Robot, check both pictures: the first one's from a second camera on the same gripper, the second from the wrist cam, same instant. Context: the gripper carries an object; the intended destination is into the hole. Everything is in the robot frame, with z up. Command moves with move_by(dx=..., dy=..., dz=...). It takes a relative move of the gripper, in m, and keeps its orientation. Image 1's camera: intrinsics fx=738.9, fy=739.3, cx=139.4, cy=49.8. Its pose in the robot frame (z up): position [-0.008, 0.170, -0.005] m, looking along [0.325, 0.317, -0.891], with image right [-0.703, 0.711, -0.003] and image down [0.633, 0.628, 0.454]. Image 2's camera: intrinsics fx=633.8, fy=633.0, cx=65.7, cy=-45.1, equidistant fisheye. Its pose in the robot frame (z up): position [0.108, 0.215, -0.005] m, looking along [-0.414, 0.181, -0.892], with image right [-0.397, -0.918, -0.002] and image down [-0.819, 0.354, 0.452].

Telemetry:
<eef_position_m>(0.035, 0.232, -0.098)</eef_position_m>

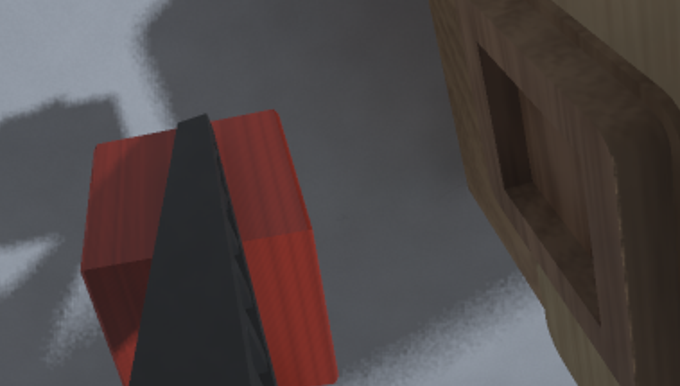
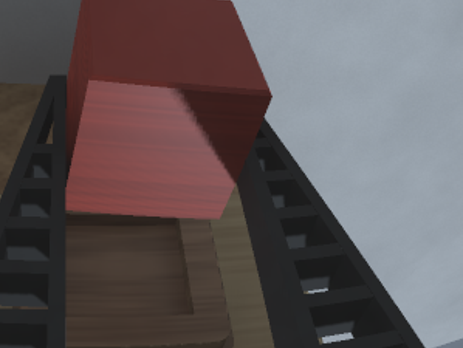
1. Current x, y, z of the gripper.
(0.035, 0.232, -0.098)
